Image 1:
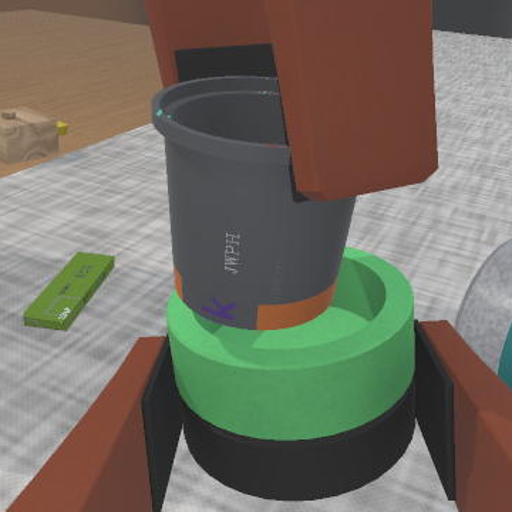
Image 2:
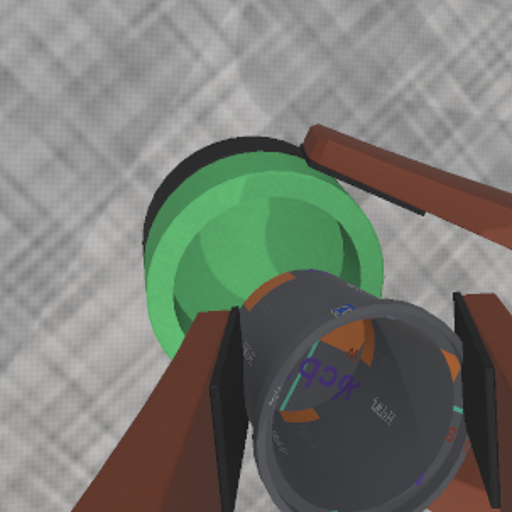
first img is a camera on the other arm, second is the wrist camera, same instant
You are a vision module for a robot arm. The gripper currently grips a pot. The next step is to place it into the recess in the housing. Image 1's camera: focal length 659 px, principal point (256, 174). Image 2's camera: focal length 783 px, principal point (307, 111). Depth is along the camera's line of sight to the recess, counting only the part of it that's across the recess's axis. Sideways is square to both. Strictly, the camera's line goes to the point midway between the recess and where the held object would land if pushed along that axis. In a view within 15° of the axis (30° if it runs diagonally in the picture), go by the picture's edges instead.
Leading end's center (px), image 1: (254, 281)
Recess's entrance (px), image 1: (287, 293)
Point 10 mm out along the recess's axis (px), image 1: (283, 236)
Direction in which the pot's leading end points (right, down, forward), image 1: [-0.07, 0.92, 0.39]
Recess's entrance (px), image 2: (269, 287)
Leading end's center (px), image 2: (299, 342)
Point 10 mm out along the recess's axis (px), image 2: (281, 316)
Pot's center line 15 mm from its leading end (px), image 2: (336, 382)
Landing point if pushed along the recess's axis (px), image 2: (291, 324)
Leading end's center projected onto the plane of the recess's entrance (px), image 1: (258, 316)
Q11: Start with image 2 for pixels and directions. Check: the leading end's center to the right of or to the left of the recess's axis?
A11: Right
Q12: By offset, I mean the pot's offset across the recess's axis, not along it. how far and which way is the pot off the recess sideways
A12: 1.0 mm right
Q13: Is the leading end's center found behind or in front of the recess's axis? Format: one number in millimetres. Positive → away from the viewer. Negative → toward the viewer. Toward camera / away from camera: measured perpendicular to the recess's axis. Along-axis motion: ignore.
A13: 7.8
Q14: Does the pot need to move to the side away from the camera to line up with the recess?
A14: No
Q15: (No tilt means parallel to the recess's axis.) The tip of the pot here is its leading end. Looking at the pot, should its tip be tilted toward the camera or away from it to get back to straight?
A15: toward
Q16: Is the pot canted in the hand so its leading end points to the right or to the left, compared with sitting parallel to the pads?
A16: Left
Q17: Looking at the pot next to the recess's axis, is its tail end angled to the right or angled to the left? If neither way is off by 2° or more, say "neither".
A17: Right
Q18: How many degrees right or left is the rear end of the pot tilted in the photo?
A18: 9° right.
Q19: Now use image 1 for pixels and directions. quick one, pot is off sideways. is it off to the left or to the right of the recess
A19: to the left
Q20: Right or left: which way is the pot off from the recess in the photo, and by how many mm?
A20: Left, 4.9 mm
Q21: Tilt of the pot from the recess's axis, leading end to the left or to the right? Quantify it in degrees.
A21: Left, 9°
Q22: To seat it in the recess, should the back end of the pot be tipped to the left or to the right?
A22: left
